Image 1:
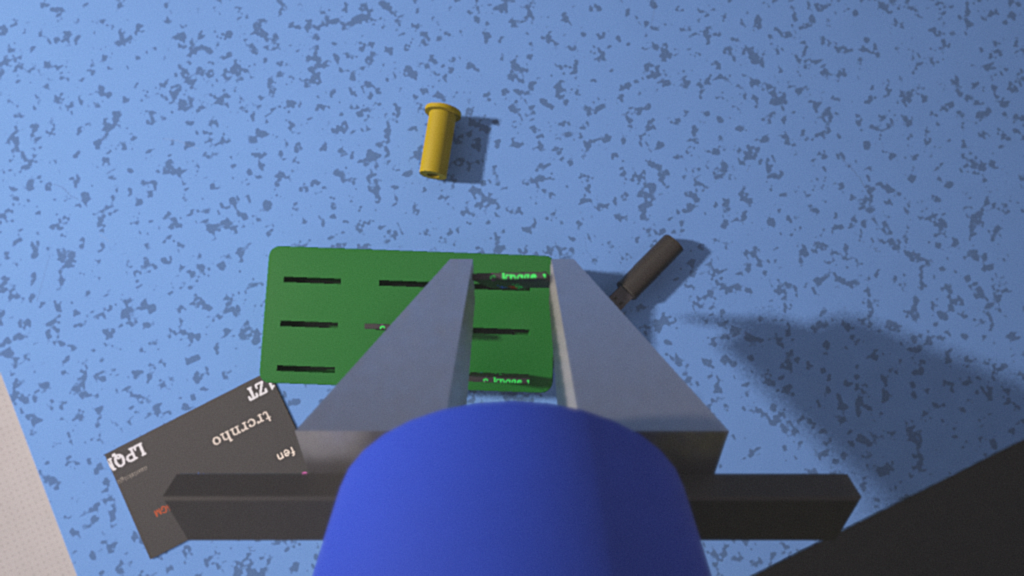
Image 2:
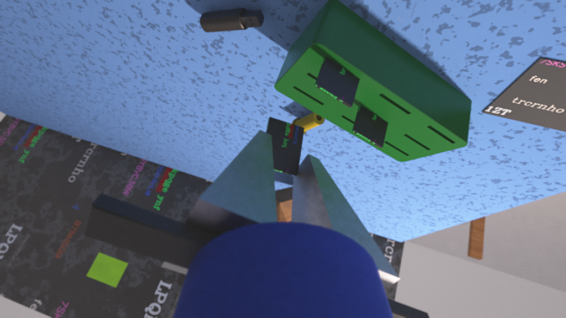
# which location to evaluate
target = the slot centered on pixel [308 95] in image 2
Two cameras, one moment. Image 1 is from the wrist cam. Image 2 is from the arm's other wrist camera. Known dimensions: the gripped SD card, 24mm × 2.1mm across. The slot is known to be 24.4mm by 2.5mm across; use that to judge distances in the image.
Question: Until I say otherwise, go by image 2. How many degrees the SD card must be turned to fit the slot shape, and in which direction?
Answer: 2° clockwise
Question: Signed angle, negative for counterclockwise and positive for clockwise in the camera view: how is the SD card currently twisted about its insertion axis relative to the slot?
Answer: -2°
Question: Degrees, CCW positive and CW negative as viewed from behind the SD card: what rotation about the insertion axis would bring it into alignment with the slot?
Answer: -2°
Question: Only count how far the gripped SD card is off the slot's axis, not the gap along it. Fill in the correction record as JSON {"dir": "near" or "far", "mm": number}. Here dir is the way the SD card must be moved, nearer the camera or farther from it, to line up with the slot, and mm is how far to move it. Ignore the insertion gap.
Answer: {"dir": "far", "mm": 4.1}
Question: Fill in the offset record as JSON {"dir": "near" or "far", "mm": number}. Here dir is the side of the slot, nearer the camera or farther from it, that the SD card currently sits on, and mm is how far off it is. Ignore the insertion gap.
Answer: {"dir": "near", "mm": 4.1}
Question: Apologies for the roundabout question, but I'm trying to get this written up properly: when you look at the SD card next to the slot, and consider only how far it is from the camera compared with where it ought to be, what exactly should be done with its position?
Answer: Move it farther from the camera
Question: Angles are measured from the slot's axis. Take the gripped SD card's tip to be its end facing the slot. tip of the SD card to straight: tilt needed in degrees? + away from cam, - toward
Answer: +3°
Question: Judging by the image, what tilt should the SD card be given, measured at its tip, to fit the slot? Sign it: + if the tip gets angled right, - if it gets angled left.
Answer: 10°
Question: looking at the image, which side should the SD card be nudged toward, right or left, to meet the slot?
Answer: right
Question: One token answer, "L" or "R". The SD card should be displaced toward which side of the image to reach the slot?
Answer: R
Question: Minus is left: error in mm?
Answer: -7.5 mm
